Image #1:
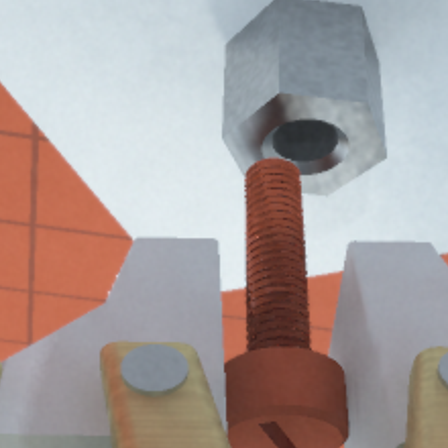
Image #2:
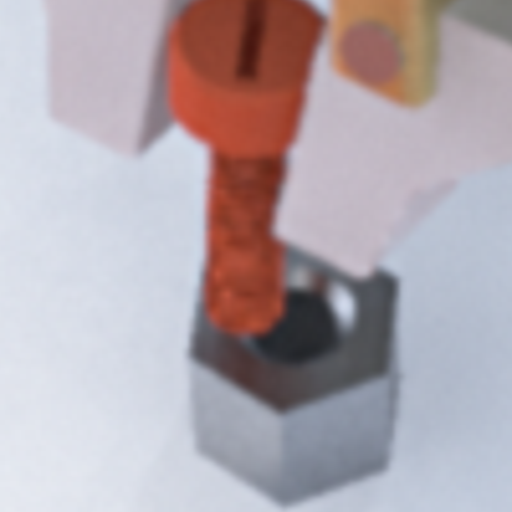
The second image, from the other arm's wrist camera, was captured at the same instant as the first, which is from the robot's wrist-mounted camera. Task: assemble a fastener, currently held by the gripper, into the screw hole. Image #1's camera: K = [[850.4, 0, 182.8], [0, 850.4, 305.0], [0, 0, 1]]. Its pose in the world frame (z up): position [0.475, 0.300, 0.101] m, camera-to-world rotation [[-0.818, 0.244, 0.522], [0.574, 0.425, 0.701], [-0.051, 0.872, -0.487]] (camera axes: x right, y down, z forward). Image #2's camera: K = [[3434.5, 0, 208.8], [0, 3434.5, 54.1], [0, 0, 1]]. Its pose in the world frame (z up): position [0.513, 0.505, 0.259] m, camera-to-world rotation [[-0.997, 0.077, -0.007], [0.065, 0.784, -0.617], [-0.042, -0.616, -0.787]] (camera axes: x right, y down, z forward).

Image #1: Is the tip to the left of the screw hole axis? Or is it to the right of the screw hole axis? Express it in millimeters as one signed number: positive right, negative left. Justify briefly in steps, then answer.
Tip at (272, 176), screw hole at (305, 148)
Gap along the axis ≈ 2.1 mm
Pushed straight in, it lands at (272, 160)
Its miss has a component of 32.7 px left
Scale that way ≈ 9.64 px/mm
Offset = 32.7 / 9.64 = 3.4 mm
Answer: -3.4
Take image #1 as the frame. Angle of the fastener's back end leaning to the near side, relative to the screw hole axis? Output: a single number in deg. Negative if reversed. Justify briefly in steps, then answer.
If it were straight, the fastener would be seen about 52° from end-on
It's seen about 48° from end-on
Its back end leans 52 - 48 = 4° to the near side, so its tip points to the far side
Answer: 4
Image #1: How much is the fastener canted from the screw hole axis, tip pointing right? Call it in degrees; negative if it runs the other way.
-2
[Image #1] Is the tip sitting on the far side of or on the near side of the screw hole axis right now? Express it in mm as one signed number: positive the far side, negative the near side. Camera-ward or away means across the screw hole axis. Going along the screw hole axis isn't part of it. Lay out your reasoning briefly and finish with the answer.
Image #1: tip at (272, 176), screw hole at (305, 148)
Image #2: tip at (242, 304), screw hole at (294, 317)
Let g be the gap along the axis, d the offset away from image #1's camera, and s the offset to the right in image #1
s ≈ -3.4 mm
In image #1 it looks 2.7 mm out along the axis: 0.77 g + 0.64 d + 0.02 s = 2.7
In image #2 it looks 1.1 mm out along the axis: 0.55 g - 0.75 d - 0.36 s = 1.1
Solving: g = 2.1 mm, d = 1.7 mm
Answer: 1.7
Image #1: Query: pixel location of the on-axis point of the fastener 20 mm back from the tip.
(278, 339)
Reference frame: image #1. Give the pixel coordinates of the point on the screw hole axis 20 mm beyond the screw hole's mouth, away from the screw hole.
(309, 318)
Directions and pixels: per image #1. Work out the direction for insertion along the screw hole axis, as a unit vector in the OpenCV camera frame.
[0.05, -0.87, 0.49]
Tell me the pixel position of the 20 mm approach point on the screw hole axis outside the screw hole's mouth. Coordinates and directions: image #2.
(287, 159)
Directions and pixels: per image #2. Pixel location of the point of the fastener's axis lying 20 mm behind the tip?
(248, 132)
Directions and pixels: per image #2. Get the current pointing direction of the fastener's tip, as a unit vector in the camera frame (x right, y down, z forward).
[-0.01, 0.66, 0.75]
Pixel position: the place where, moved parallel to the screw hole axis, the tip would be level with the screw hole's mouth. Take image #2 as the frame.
(243, 320)
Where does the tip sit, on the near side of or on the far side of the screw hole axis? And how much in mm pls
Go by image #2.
0.0 mm
